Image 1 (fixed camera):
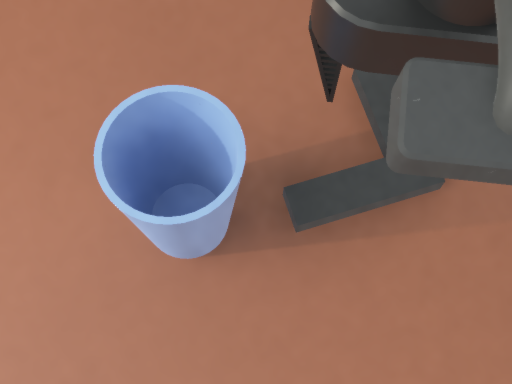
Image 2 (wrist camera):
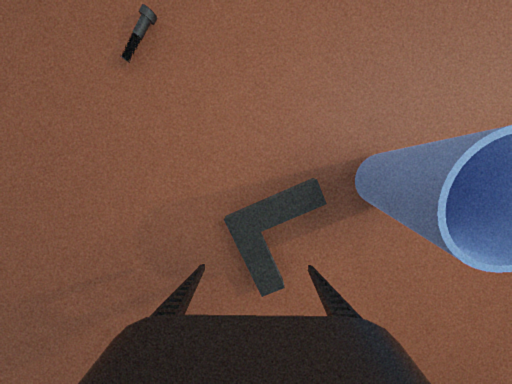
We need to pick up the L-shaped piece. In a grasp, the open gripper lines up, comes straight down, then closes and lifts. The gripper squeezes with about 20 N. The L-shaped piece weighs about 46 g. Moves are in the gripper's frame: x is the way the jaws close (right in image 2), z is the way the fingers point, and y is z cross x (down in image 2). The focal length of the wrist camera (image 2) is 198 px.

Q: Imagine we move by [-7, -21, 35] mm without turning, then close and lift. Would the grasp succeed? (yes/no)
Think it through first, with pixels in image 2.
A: Open fingertips: [206, 227] and [292, 228]
Their height above the table: 6 mm
Way in: clear.
The fingers overlap it by 7 mm from their tips.
Width at the pads: 29 mm
Once gripped, the pads press on it about 25° from head-on.
Weight: about 46 g
Center of mass: [268, 231], 18 mm horizontally from the middle of where it's gripped
The pads can hold that.
Answer: yes

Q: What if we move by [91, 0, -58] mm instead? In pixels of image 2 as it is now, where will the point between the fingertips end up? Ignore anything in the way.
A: [432, 330]

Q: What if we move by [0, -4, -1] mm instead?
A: [256, 264]

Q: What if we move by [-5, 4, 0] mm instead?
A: [249, 272]
